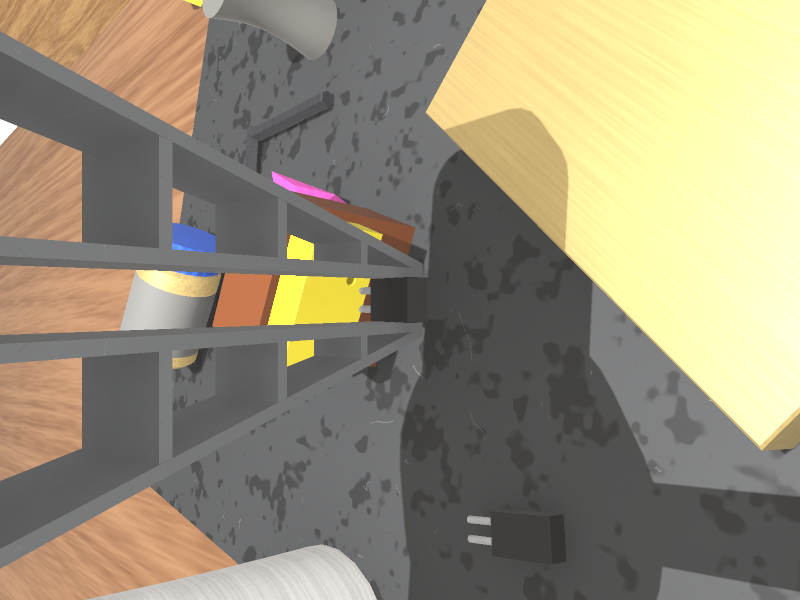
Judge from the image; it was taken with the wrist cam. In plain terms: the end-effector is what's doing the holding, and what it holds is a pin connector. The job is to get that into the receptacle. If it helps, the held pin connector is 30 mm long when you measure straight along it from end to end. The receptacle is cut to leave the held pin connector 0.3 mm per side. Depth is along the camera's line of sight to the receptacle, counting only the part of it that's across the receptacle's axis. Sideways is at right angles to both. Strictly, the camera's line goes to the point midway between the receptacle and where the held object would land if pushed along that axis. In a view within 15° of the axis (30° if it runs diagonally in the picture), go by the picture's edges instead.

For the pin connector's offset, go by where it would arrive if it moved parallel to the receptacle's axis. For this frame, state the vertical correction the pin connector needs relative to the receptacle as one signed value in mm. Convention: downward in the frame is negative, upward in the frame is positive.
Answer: +5.7 mm

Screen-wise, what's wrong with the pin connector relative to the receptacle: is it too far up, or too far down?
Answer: It's too far down on the screen.

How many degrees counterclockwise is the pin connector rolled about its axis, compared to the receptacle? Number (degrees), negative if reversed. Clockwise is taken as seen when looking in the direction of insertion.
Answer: 7

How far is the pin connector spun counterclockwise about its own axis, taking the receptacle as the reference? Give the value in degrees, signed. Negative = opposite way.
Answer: 7

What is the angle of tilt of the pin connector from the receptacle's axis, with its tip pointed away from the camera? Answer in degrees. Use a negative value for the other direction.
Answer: 14

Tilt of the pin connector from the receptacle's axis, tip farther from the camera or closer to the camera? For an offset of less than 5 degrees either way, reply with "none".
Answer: Farther

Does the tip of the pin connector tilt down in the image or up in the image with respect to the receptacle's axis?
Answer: Down

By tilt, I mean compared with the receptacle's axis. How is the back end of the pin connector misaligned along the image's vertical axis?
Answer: Tilted up

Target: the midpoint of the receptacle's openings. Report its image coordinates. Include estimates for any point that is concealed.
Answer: [353, 272]

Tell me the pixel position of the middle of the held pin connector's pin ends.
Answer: [362, 300]

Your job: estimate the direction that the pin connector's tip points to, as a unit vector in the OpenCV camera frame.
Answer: [-0.50, 0.00, 0.86]

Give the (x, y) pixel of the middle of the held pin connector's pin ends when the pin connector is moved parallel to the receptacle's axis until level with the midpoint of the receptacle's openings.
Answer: [347, 291]

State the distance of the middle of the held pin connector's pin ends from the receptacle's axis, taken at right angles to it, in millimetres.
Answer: 5.9
